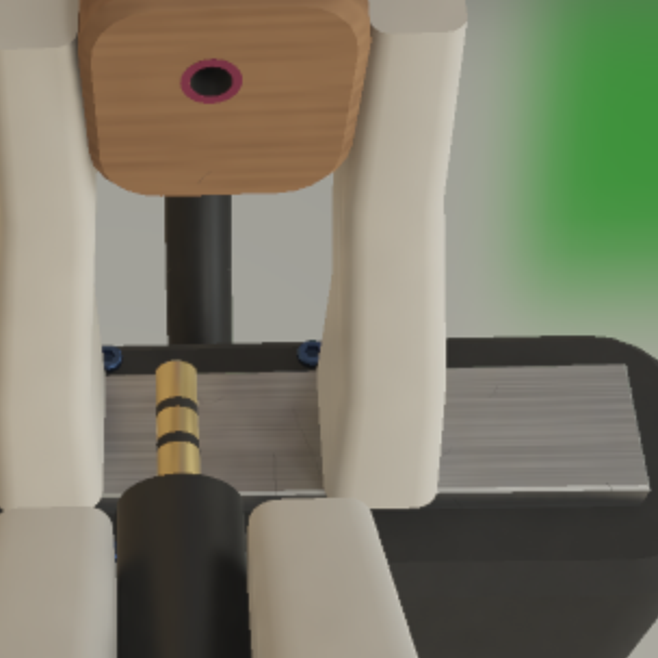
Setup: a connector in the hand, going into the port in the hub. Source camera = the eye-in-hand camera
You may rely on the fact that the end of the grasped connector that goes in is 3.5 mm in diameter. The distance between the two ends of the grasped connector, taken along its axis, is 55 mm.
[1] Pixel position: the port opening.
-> (211, 81)

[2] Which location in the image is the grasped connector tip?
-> (175, 369)

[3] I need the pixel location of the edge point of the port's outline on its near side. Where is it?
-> (211, 66)

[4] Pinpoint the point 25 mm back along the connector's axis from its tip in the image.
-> (183, 631)

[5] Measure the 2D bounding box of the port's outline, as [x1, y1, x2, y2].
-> [190, 66, 232, 96]

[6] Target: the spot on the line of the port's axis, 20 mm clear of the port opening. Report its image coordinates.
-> (214, 259)

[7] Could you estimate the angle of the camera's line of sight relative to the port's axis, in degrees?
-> 48 degrees

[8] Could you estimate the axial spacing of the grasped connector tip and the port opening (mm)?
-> 32.6 mm

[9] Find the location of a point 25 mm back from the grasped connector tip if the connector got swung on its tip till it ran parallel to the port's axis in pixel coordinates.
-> (177, 650)

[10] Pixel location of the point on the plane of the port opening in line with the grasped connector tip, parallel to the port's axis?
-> (173, 64)

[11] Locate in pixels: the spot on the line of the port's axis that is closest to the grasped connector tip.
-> (217, 382)

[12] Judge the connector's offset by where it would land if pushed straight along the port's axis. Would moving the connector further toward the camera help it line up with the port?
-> No

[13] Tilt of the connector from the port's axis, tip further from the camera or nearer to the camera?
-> further

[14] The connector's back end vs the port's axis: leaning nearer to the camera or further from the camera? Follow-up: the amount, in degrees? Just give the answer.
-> nearer, 9 degrees

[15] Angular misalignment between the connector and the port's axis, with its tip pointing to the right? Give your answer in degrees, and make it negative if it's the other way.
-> -1

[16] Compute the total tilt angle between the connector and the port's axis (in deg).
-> 9 degrees
